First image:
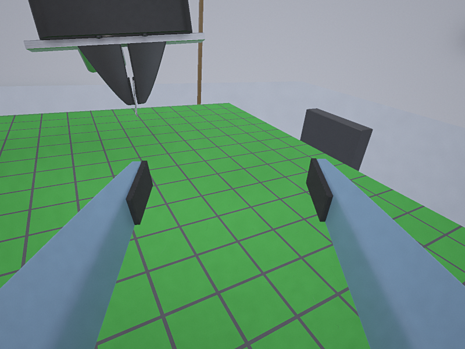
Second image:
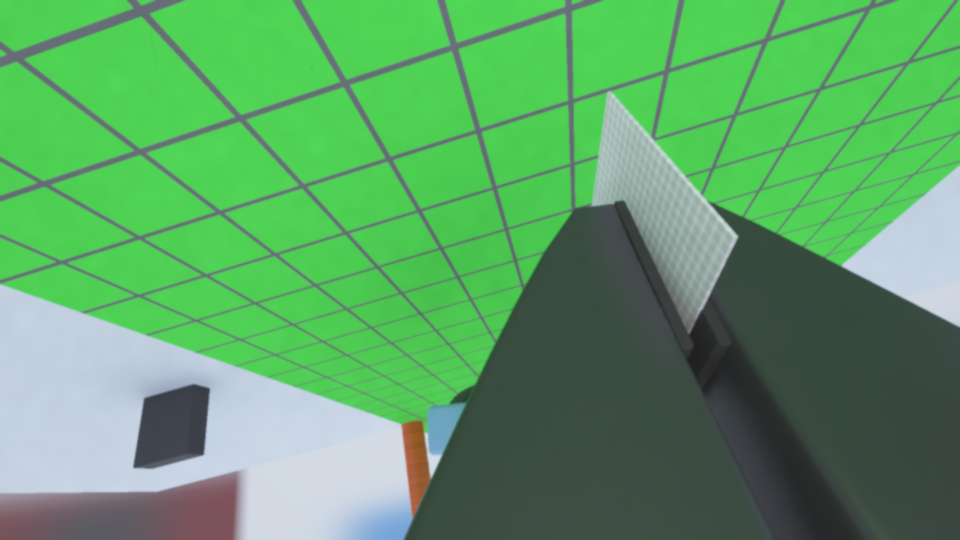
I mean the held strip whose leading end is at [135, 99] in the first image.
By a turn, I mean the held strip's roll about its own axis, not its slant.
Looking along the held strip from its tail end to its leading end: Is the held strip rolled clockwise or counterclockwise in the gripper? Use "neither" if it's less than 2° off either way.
counterclockwise

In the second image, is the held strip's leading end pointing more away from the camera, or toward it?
away
